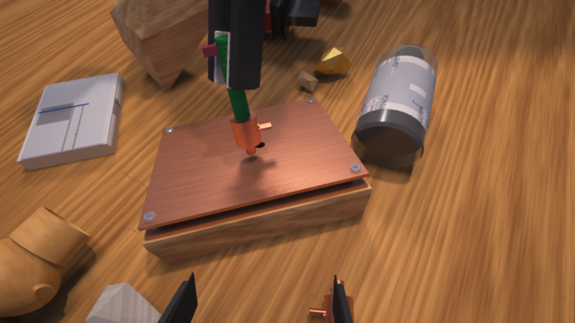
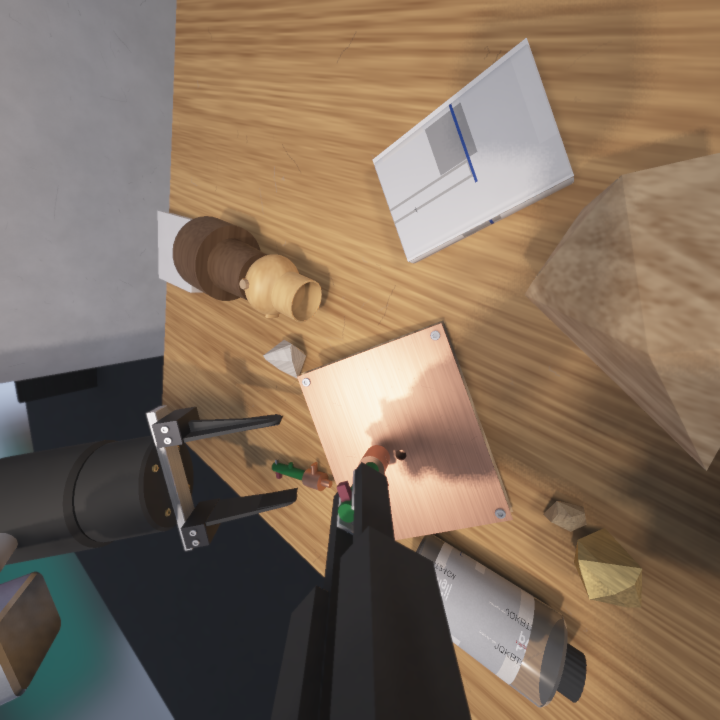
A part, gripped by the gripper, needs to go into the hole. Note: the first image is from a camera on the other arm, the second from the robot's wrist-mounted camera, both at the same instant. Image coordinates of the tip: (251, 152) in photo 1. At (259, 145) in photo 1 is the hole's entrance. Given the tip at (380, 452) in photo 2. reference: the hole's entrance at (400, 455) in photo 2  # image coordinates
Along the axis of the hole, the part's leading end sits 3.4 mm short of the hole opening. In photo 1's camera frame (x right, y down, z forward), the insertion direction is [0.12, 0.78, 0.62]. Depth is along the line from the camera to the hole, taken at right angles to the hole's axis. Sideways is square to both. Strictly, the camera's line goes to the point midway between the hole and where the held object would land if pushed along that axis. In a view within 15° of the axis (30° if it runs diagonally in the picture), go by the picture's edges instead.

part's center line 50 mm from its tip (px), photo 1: (232, 73)
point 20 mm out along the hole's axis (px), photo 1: (254, 118)
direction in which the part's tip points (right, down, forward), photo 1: [0.12, 0.78, 0.62]
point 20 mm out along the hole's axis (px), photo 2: (395, 468)
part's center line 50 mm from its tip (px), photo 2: (358, 492)
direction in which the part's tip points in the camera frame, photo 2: [0.27, -0.10, 0.96]
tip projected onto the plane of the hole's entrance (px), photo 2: (381, 450)
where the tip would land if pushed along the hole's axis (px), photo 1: (252, 156)
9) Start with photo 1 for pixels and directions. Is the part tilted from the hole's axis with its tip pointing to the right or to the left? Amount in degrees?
0.0°
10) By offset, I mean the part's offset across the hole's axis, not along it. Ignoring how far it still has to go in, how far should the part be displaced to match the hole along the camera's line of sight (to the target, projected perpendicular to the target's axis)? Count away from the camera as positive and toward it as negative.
+10.7 mm
